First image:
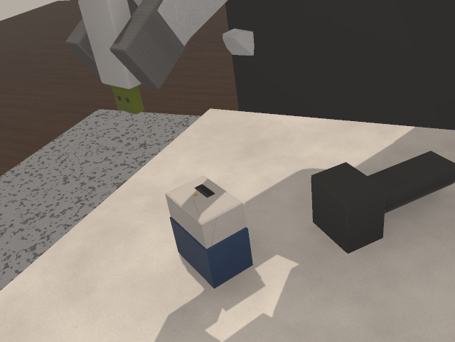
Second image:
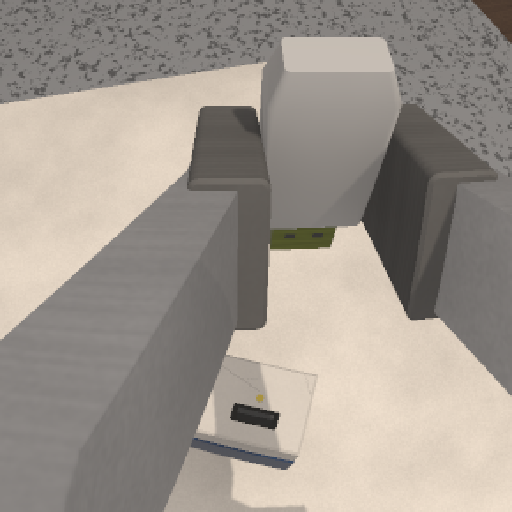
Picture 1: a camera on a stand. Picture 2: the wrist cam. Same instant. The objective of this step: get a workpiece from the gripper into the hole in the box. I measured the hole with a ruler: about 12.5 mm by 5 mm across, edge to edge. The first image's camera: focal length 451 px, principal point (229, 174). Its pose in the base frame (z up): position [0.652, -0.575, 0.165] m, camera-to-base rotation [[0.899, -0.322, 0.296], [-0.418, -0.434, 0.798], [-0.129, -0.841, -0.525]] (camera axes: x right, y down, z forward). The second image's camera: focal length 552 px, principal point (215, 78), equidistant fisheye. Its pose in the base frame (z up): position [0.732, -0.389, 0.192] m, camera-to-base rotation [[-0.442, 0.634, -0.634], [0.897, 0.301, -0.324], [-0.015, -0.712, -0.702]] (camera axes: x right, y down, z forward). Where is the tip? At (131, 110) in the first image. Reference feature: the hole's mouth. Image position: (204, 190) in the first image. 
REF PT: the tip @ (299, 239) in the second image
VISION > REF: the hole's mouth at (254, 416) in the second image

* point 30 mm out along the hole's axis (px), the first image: (194, 137)
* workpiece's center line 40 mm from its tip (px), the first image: (104, 9)
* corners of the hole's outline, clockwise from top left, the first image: (194, 187), (202, 183), (215, 193), (207, 197)
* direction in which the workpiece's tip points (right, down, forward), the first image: [0.13, 0.84, 0.52]
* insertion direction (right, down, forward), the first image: [0.13, 0.84, 0.52]
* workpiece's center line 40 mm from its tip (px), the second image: (328, 102)
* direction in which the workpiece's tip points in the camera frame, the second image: [0.01, 0.71, 0.70]
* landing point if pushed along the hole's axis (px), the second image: (277, 329)
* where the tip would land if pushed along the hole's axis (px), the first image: (158, 213)
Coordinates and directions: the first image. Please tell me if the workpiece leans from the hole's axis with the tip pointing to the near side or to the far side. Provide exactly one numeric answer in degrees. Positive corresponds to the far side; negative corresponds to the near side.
0.0
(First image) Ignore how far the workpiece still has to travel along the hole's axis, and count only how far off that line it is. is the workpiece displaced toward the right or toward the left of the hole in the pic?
toward the left
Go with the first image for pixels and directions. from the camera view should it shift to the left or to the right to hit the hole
to the right
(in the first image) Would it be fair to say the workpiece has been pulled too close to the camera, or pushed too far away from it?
pulled
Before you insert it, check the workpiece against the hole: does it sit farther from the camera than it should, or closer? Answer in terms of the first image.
Closer
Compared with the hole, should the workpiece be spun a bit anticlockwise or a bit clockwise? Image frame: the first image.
clockwise
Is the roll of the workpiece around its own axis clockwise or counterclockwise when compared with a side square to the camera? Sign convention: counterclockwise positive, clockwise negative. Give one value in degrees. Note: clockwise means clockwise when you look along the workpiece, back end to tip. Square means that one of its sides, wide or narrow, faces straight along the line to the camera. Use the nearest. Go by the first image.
34.4
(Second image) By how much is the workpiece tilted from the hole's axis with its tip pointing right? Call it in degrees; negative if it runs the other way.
0.0
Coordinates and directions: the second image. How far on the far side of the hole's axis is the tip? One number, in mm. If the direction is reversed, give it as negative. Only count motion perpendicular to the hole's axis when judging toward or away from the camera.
26.3
